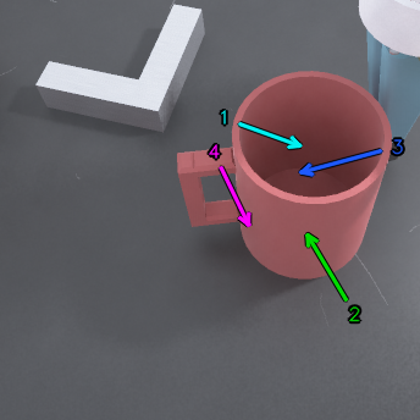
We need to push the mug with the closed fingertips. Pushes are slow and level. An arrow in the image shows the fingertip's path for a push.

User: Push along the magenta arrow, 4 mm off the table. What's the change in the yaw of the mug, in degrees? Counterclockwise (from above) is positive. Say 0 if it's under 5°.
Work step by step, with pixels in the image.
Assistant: The push goes from (221, 167) to (248, 224).
In the image, it goes mostly down.
The center of mass is at (294, 188). Projected to the push's height, it's at (292, 218).
The push's line passes left of the center of mass.
Pushing down, left of the center of mass, turns it counterclockwise.
Answer: 29
